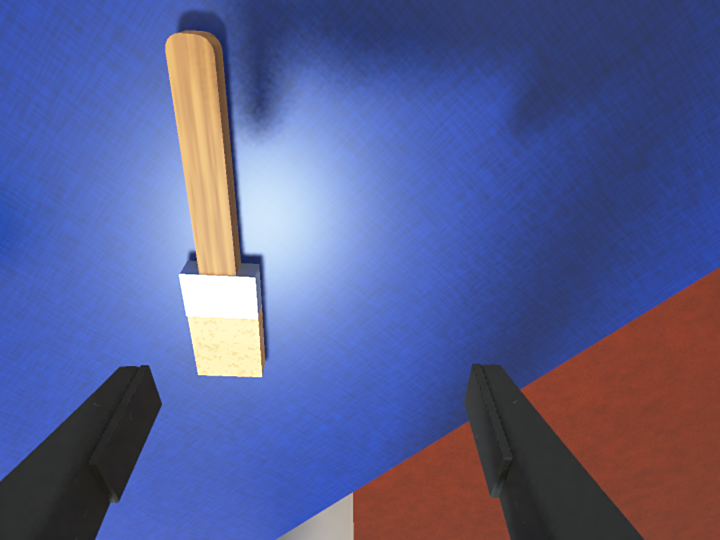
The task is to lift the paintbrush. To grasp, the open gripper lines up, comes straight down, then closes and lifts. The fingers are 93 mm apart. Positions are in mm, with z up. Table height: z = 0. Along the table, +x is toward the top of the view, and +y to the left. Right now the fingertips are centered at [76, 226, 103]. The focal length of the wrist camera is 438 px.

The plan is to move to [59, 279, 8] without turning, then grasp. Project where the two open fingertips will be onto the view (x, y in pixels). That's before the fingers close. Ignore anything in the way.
[126, 264] and [314, 264]

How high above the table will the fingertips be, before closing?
8 mm

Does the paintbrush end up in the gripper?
Yes.

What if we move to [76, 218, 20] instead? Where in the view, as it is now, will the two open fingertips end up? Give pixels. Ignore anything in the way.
[240, 245] and [444, 246]

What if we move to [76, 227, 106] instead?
[149, 392] and [466, 390]

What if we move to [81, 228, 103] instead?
[144, 372] and [462, 370]

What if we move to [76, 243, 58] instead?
[154, 295] and [397, 295]

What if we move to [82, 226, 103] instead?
[150, 368] and [470, 367]

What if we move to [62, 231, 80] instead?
[176, 362] and [435, 361]

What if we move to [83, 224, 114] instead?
[140, 399] and [487, 397]

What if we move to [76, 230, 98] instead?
[150, 372] and [453, 371]
